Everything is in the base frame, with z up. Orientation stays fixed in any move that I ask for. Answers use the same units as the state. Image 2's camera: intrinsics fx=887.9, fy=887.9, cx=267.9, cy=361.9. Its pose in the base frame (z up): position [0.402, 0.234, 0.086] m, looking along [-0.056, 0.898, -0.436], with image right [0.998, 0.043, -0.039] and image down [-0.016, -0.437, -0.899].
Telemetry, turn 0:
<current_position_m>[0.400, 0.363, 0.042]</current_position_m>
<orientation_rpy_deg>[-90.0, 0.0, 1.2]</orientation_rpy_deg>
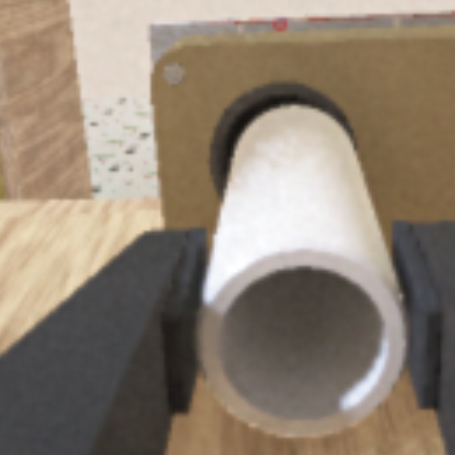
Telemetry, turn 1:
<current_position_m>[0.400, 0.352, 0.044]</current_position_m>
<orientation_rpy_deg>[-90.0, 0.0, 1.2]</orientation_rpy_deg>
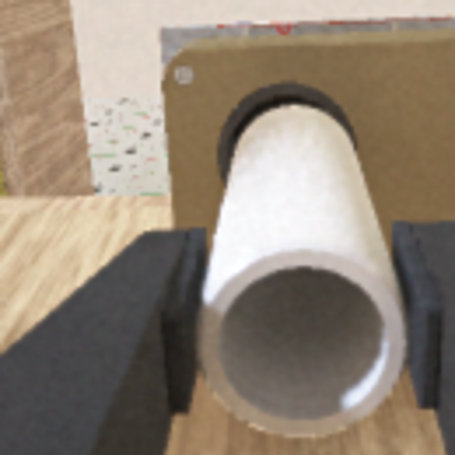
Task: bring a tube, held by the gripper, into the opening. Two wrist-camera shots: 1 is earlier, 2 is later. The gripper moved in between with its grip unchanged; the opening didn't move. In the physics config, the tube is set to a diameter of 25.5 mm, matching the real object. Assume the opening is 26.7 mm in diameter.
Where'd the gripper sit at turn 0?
[0.400, 0.363, 0.042]
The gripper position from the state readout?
[0.400, 0.352, 0.044]
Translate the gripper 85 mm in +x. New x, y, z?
[0.485, 0.352, 0.044]
